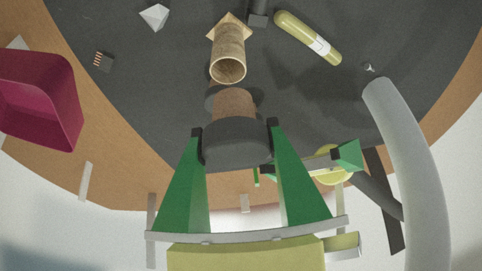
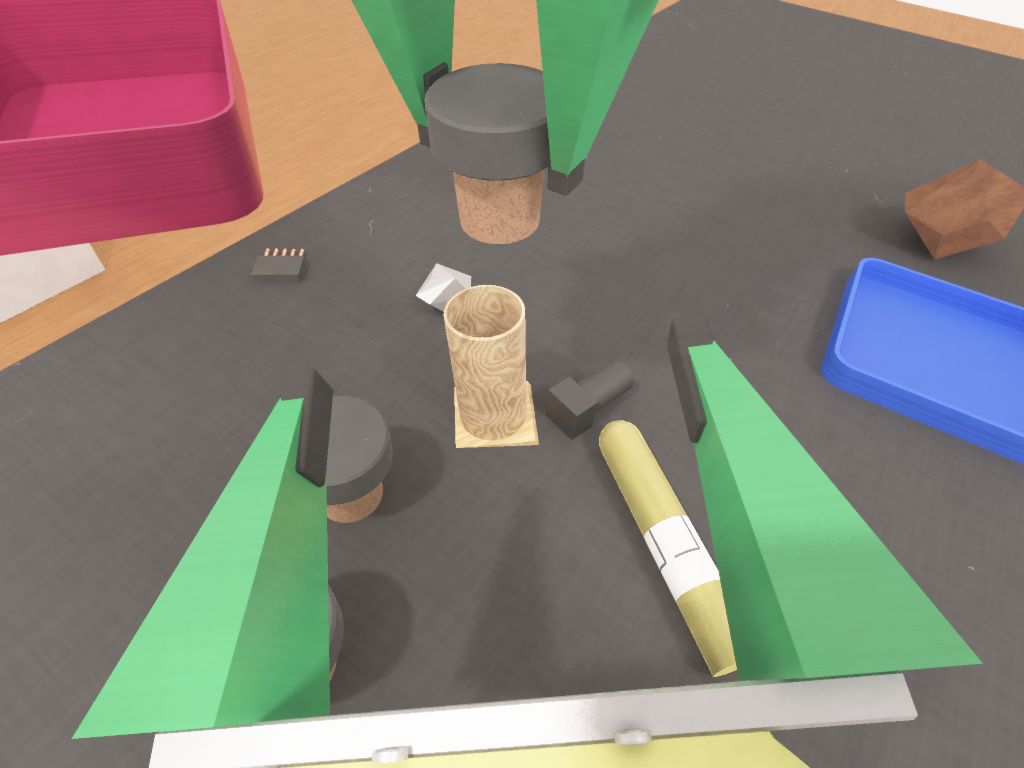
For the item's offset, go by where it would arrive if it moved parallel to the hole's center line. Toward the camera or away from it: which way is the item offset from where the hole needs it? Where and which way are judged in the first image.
Toward
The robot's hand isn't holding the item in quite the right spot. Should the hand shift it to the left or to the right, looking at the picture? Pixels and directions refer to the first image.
It should shift it to the left.
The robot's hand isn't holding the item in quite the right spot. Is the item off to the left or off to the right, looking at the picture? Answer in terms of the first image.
It's off to the right.
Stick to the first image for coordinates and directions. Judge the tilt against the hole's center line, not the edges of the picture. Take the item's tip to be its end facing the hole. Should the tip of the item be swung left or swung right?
It should be swung right.
